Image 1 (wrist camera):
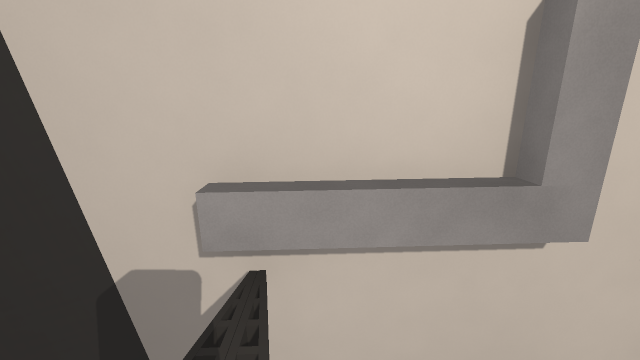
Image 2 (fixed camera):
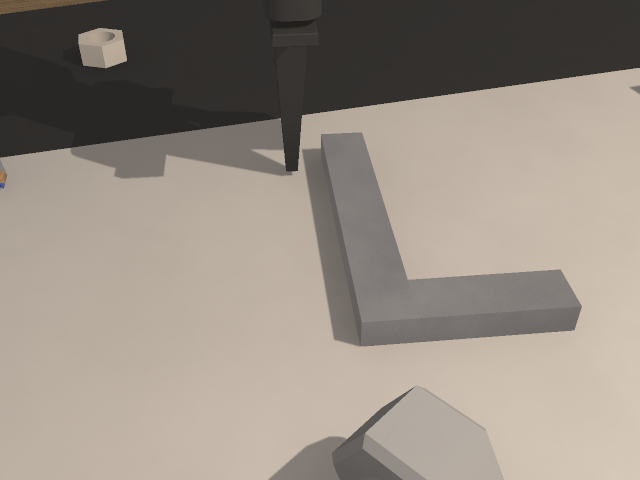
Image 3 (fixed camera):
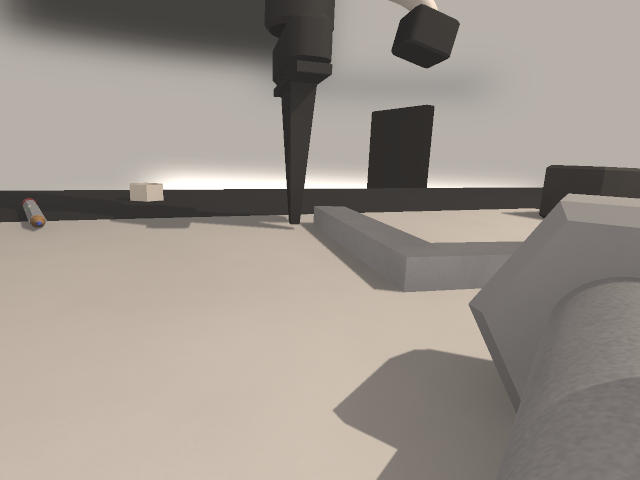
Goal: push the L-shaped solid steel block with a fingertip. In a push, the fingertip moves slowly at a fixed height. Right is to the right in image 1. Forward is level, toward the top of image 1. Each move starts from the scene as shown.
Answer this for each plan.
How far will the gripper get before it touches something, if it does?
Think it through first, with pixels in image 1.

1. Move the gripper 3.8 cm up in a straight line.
Path of the gripper's tip: (258, 276) to (236, 345)
Height above the table: 0.4 cm to 4.2 cm
Nothing is in the way.
Answer: All the way

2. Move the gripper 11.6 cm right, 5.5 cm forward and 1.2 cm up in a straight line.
Path of the gripper's tip: (258, 276) to (553, 161)
Height above the table: 0.4 cm to 1.6 cm
After 3.7 cm, a finger hits the L-shaped solid steel block at (340, 248).
Answer: About 3.7 cm
